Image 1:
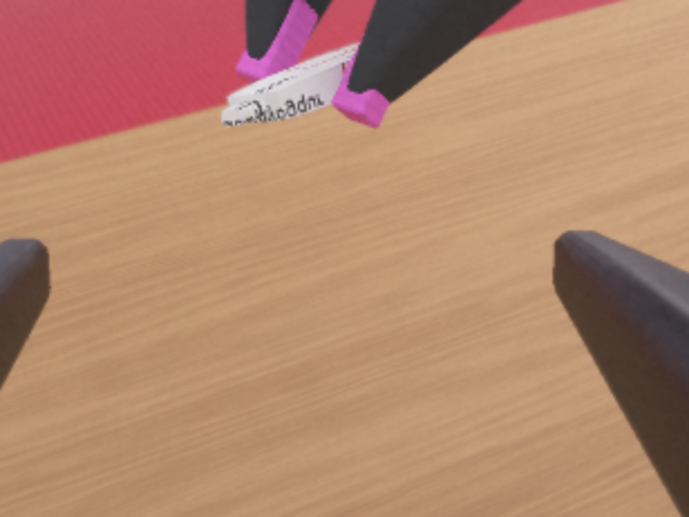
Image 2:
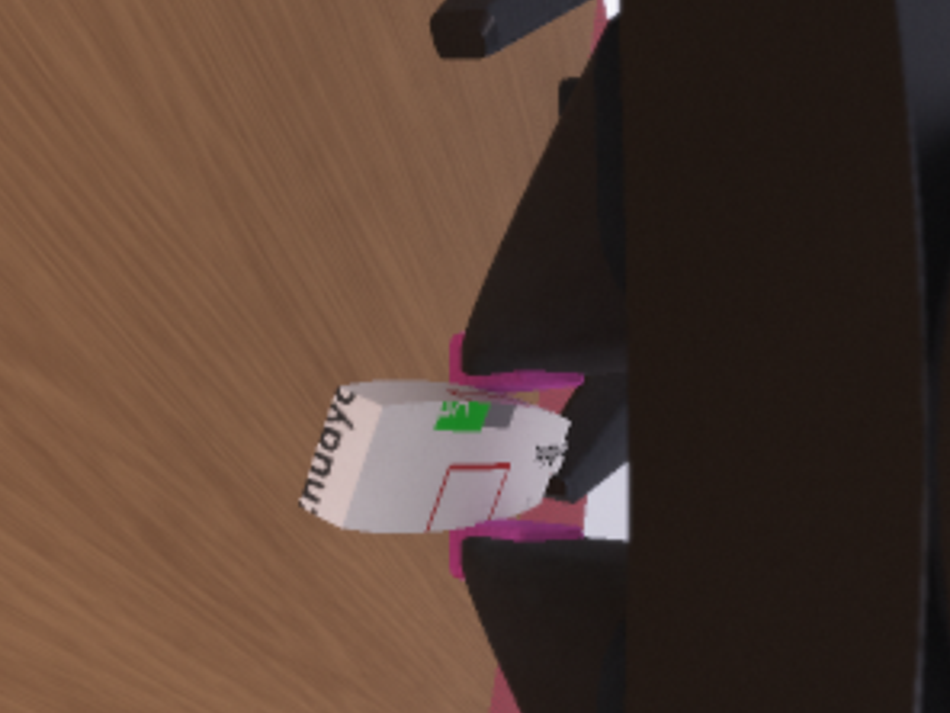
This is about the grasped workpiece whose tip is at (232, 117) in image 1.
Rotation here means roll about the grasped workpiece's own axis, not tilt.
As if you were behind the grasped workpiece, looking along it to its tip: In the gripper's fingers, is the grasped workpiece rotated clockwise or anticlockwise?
clockwise
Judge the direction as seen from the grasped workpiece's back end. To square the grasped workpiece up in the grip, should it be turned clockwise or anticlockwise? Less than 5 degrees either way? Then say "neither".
anticlockwise
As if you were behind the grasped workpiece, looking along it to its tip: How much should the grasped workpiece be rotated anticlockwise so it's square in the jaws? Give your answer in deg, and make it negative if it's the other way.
21.8
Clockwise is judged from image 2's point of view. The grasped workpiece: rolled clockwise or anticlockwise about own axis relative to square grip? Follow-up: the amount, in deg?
clockwise, 21.8 degrees
